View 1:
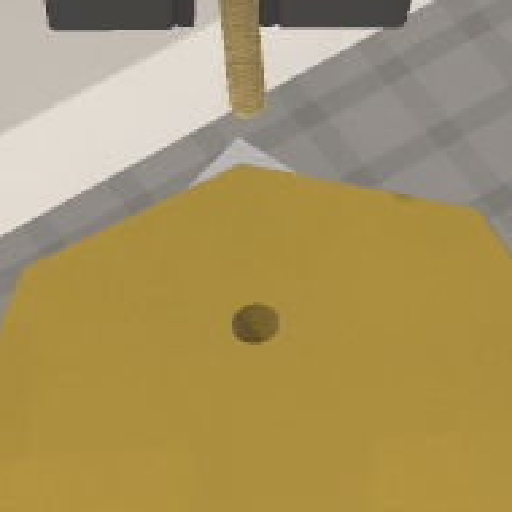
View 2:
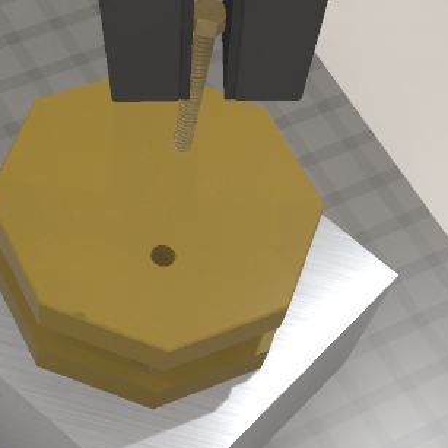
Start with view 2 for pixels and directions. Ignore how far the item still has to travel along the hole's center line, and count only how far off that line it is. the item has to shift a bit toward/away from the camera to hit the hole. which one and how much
away, 0.7 mm
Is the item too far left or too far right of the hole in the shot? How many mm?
Left, 1.0 mm
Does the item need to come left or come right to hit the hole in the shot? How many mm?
Right, 1.0 mm
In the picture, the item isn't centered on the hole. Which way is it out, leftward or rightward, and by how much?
Leftward, 1.0 mm
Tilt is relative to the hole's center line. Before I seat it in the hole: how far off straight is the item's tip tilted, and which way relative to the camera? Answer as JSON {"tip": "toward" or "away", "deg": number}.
{"tip": "toward", "deg": 4}
